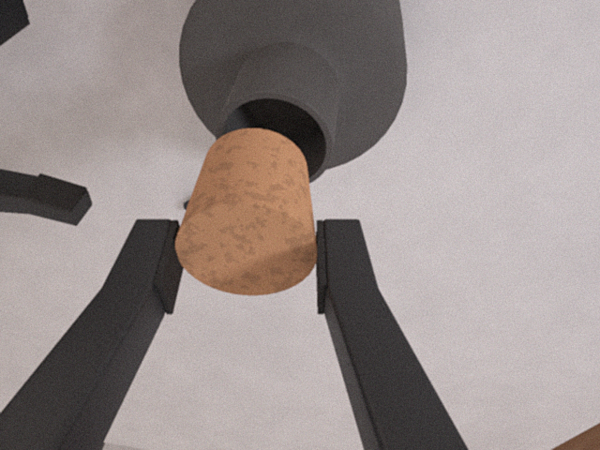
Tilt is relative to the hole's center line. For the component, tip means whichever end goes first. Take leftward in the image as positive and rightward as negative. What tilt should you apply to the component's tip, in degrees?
-7°
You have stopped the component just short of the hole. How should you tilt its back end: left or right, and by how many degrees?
Left, 7°
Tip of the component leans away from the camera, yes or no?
Yes
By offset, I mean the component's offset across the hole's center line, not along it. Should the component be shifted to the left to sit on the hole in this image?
No
